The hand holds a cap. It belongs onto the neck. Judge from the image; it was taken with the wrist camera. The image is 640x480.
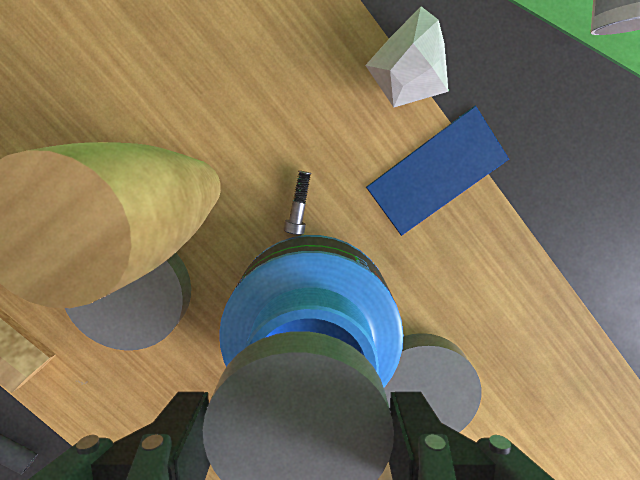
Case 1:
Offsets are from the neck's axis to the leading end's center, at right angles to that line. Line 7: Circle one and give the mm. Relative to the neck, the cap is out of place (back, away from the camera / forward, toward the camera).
Back, away from the camera, 3 mm
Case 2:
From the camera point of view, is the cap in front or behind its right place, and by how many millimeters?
Behind, 3 mm
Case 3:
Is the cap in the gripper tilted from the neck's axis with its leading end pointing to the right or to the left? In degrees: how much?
0 degrees
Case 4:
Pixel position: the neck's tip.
(309, 370)
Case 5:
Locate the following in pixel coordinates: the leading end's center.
(300, 409)
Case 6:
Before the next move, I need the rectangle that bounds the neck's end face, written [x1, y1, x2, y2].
[243, 309, 376, 427]
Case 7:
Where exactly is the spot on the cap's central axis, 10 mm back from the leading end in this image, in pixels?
(298, 432)
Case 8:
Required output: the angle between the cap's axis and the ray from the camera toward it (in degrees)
38 degrees
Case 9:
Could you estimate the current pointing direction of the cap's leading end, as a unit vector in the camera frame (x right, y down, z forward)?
[0.00, -0.24, 0.97]
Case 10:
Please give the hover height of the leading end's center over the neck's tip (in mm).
16 mm
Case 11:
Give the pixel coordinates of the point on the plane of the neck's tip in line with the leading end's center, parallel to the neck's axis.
(302, 378)
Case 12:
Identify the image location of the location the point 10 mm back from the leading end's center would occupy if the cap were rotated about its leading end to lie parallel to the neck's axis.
(298, 432)
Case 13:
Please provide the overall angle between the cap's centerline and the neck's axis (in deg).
0 degrees
